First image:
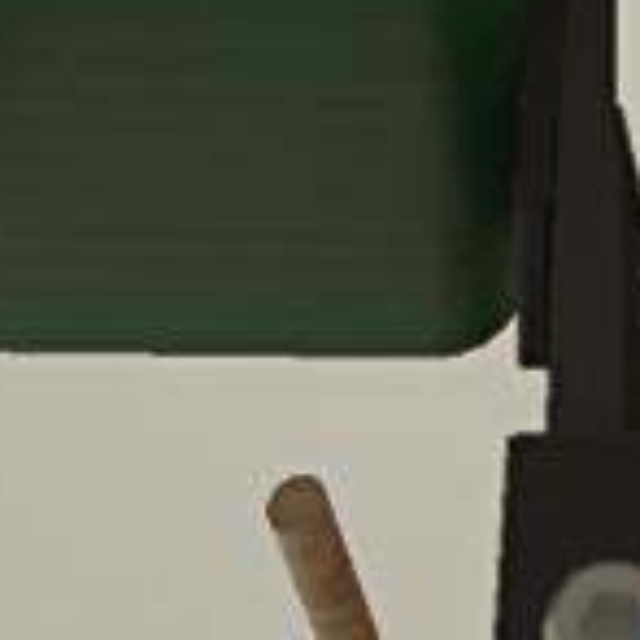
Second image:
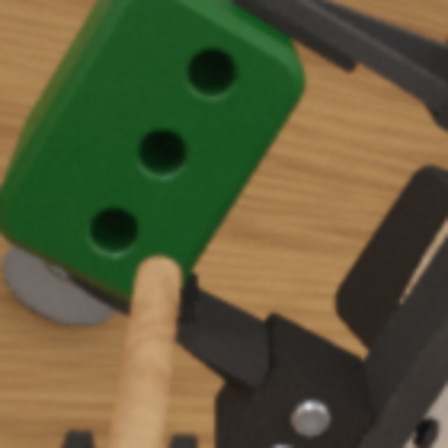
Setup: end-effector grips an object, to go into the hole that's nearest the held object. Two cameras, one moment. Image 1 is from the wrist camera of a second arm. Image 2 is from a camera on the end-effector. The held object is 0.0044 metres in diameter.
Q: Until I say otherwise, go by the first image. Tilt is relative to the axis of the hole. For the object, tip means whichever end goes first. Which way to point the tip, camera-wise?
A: Toward the camera.
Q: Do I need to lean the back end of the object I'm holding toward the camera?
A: No.
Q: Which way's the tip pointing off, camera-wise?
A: Away from the camera.
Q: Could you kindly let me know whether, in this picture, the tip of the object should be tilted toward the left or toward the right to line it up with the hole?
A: The tip should be tilted toward the right.
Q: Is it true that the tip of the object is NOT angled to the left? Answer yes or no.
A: no
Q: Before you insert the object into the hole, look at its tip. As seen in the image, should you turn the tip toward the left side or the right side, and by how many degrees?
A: The right side, 8.0 degrees
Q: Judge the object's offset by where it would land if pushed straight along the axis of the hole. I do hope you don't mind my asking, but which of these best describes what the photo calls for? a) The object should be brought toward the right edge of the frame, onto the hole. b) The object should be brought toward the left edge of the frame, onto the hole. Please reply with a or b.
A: b
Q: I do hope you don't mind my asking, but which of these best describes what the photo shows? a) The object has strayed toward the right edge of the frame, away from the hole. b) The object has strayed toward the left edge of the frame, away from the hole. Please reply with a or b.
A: a
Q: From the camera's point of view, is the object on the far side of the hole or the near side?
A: The near side
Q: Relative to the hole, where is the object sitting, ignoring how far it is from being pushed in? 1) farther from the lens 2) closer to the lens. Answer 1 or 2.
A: 2
